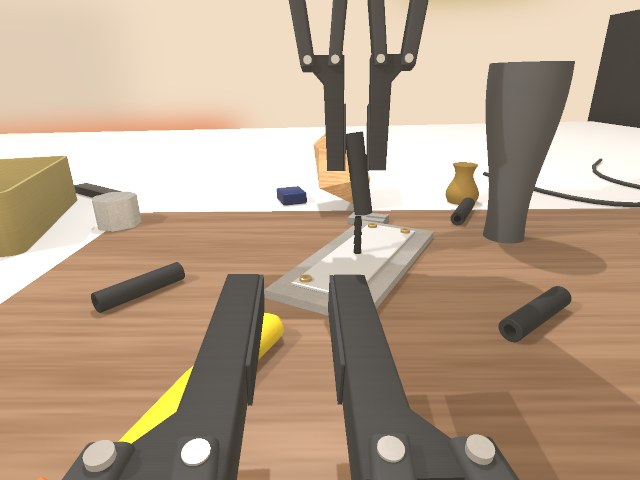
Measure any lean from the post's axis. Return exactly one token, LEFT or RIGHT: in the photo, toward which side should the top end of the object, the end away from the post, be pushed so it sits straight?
RIGHT

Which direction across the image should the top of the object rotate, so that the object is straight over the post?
Right

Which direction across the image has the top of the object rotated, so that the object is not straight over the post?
Left

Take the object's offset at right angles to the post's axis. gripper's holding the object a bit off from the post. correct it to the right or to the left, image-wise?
to the left

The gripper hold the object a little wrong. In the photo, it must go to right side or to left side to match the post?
Left side
